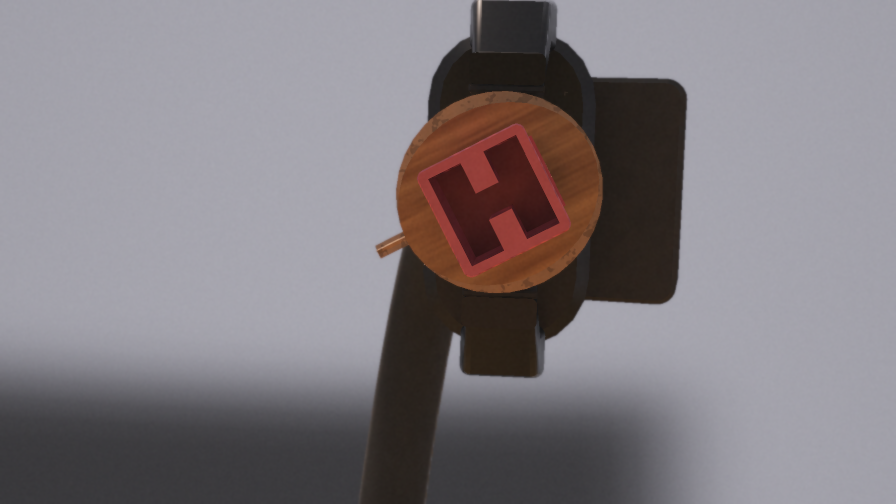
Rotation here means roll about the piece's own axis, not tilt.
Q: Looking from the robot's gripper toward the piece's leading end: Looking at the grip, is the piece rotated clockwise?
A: yes

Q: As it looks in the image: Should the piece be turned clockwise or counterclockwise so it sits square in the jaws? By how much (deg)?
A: clockwise, 28 degrees

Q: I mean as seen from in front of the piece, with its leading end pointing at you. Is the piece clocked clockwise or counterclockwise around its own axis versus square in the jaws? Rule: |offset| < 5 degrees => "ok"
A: counterclockwise
